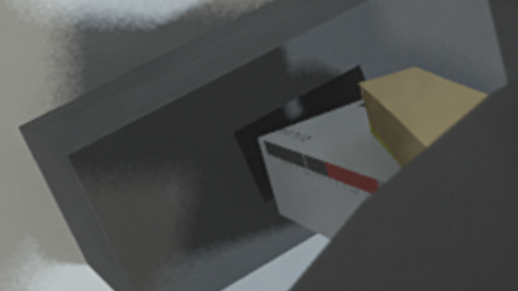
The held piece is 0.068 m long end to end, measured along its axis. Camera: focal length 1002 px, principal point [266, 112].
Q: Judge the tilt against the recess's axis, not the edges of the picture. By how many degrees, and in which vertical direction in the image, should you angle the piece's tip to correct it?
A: 2° down
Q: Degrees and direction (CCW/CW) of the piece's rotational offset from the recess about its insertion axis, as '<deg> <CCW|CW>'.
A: 8 CW
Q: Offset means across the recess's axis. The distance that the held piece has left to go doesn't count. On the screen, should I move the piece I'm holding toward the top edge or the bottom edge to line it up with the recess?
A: top
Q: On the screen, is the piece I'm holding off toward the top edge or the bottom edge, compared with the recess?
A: bottom
